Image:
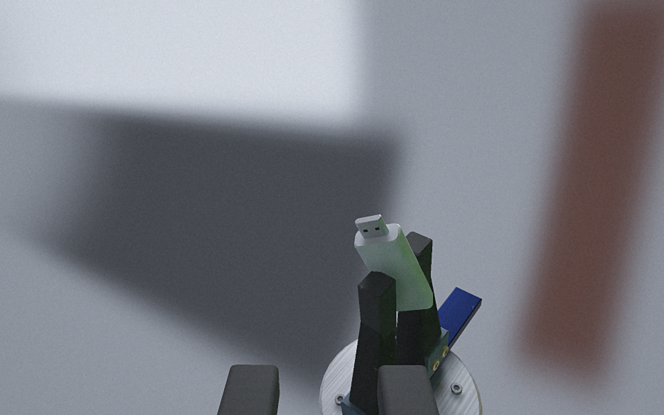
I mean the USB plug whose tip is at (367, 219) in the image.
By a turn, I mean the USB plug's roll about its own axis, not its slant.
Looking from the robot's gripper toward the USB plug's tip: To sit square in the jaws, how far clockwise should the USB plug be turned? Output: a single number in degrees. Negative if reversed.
-27.0

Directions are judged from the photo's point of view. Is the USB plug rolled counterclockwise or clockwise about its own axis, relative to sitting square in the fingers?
Counterclockwise

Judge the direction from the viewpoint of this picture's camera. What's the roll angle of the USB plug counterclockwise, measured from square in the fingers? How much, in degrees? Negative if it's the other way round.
27.0

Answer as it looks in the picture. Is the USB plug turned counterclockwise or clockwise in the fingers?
Counterclockwise
